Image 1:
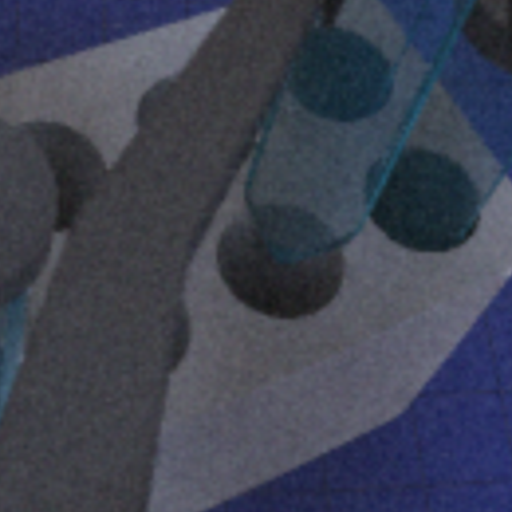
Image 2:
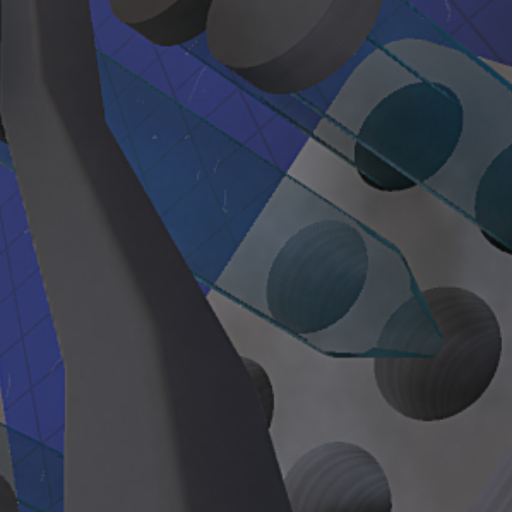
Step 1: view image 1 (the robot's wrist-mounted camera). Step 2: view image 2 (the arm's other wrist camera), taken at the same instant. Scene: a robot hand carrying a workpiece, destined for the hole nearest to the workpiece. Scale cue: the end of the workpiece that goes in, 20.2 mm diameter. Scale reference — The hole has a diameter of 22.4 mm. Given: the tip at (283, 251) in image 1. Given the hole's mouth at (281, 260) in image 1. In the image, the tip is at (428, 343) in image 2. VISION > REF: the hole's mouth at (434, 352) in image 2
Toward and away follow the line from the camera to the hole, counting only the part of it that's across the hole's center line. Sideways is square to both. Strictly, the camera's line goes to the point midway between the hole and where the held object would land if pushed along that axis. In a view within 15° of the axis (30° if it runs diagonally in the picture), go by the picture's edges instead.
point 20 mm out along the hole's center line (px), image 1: (308, 202)
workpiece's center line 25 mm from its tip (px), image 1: (316, 175)
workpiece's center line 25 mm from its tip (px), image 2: (322, 276)
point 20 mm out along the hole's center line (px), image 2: (352, 300)
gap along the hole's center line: 1 mm
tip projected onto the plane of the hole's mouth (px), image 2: (433, 346)
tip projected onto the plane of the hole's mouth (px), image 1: (282, 254)
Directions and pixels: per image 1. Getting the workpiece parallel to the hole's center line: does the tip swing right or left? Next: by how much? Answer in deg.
1.1° left
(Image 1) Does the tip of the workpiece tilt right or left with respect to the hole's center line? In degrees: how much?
1.1° right
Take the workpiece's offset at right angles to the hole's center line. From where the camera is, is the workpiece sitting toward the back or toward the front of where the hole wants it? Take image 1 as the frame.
back
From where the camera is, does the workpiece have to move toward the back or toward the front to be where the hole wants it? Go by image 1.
front
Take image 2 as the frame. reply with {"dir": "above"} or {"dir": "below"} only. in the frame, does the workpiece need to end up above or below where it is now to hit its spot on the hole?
{"dir": "below"}
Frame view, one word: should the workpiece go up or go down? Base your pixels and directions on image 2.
down
